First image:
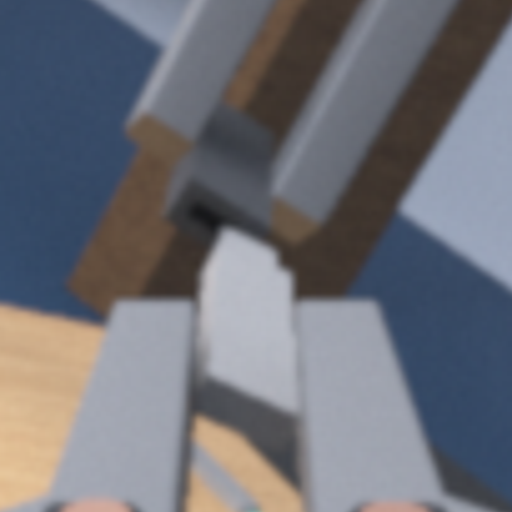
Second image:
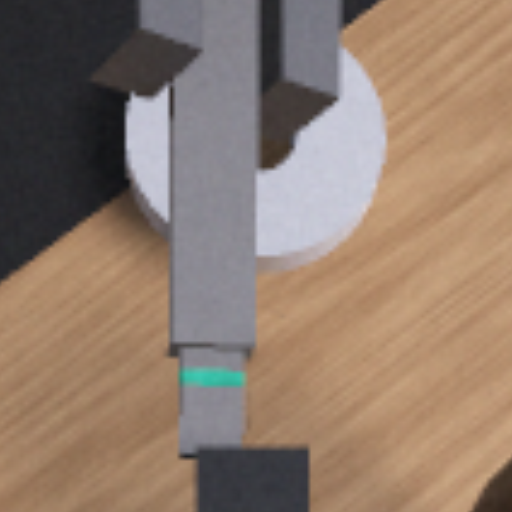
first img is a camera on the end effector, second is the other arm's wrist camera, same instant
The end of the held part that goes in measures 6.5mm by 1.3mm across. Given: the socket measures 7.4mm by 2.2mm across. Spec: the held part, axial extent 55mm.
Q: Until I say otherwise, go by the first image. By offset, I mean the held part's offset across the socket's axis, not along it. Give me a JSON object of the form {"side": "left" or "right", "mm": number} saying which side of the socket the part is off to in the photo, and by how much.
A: {"side": "right", "mm": 4}
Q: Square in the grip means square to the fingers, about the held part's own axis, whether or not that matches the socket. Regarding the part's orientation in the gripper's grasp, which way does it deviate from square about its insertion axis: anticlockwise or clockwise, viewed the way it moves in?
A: Clockwise
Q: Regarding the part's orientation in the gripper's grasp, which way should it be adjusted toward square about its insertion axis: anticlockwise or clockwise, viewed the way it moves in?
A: Anticlockwise
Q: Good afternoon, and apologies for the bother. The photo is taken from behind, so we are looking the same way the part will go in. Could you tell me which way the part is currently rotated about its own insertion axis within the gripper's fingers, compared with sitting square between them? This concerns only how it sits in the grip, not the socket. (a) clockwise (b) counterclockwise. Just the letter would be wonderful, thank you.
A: a
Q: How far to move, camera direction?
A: 2 mm toward the camera.
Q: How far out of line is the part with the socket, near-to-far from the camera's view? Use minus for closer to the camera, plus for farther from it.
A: +2 mm
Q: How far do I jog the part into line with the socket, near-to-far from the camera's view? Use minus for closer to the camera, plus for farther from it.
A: -2 mm
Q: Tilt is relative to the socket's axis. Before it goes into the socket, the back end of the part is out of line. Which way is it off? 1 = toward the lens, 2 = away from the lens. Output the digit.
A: 1
